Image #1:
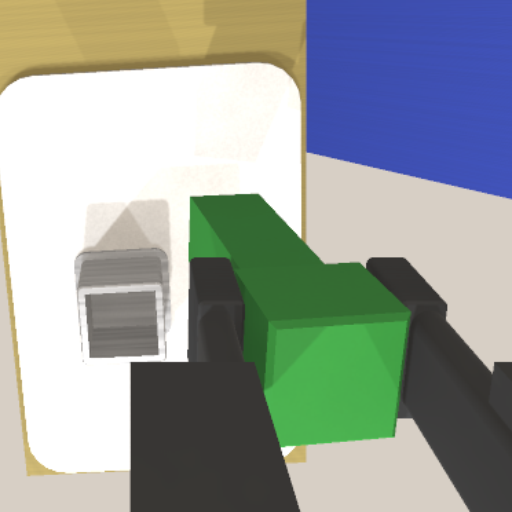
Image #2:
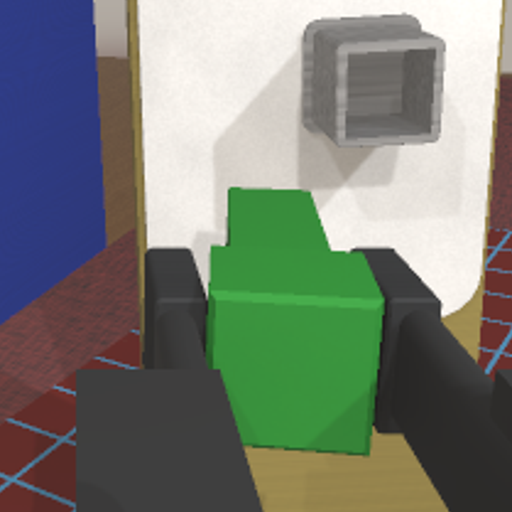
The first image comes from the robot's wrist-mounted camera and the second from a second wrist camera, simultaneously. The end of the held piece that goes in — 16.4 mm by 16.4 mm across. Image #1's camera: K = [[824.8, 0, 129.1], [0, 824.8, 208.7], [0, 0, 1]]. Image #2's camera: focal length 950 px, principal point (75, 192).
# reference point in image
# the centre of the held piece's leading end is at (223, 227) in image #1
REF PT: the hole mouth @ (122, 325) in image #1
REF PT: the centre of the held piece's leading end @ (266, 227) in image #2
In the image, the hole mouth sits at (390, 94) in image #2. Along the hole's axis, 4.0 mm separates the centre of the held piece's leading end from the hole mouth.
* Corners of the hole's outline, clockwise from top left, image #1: (84, 294), (155, 290), (159, 355), (89, 358)
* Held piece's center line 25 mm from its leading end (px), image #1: (253, 269)
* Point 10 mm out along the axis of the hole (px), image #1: (121, 342)
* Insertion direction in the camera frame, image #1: [0.01, -0.28, 0.96]
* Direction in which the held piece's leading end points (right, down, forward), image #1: [-0.15, -0.33, 0.93]
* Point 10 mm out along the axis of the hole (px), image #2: (406, 105)
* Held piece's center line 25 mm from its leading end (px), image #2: (273, 266)
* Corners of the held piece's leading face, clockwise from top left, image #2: (228, 187), (310, 190), (304, 267), (225, 263)
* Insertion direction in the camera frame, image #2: [-0.01, -0.31, 0.95]
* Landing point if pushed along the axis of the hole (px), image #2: (263, 220)
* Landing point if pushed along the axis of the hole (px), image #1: (221, 222)

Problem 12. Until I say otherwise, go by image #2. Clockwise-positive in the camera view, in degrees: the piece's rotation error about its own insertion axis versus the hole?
3°

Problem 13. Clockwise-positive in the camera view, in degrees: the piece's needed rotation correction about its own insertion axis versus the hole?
-3°

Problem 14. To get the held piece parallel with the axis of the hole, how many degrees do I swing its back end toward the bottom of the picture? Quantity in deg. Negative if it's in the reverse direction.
+3

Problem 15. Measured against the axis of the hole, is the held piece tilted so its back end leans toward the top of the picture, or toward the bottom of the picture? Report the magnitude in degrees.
3° up

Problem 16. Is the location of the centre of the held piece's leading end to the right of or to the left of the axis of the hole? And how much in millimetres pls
24.1 mm left

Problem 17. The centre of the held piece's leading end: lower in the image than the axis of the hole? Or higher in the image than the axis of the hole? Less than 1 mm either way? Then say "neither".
Lower

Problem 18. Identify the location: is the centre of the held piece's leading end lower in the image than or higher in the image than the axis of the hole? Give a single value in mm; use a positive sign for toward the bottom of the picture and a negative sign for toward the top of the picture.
+27.0

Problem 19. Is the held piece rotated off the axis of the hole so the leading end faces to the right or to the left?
Right

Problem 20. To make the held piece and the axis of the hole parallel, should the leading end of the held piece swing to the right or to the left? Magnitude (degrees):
9° left

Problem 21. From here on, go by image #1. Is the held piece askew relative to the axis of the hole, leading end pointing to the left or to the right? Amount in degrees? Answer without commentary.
8° left

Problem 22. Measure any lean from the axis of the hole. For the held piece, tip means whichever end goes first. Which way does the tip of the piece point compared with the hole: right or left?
Left
